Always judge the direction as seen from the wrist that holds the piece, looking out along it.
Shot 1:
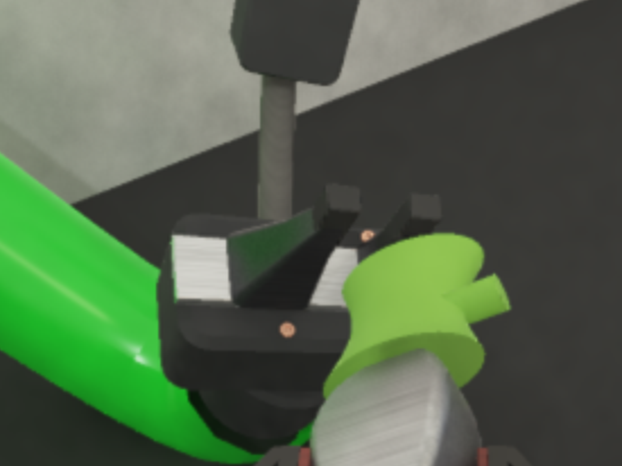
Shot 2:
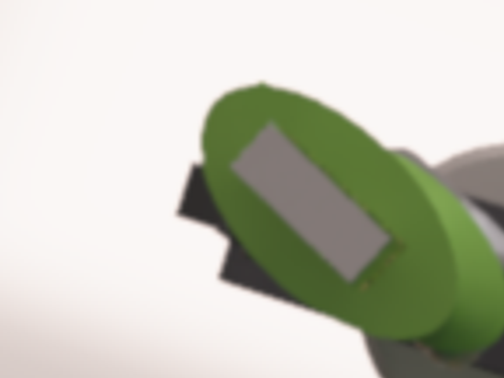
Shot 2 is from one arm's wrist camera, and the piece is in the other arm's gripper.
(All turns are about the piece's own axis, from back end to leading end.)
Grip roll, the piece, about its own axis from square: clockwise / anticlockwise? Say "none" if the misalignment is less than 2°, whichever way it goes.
Anticlockwise
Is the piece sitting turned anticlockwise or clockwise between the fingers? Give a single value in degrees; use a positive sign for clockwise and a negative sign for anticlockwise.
-25.2
